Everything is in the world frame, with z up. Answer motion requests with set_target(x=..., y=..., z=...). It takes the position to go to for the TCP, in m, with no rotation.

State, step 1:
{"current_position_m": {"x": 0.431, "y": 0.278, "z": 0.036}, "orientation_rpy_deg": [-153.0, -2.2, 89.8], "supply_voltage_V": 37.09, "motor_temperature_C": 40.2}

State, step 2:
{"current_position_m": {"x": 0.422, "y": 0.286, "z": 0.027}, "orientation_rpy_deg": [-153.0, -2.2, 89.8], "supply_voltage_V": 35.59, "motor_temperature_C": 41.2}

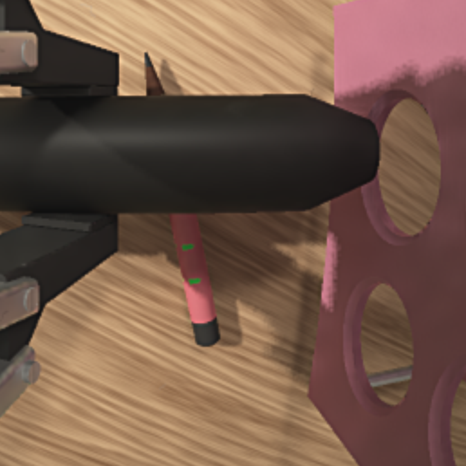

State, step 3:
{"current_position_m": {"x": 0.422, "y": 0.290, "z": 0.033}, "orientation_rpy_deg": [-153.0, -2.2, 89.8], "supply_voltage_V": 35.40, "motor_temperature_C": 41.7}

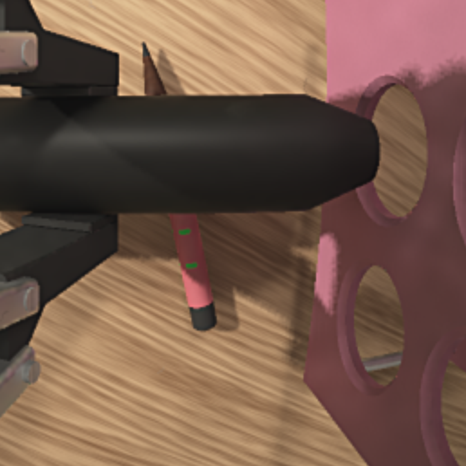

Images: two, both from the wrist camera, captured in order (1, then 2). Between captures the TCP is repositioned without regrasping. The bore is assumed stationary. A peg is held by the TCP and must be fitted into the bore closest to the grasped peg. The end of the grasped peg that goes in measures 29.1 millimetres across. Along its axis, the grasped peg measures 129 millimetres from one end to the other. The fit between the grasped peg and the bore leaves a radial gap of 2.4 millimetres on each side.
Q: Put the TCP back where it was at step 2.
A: set_target(x=0.422, y=0.286, z=0.027)
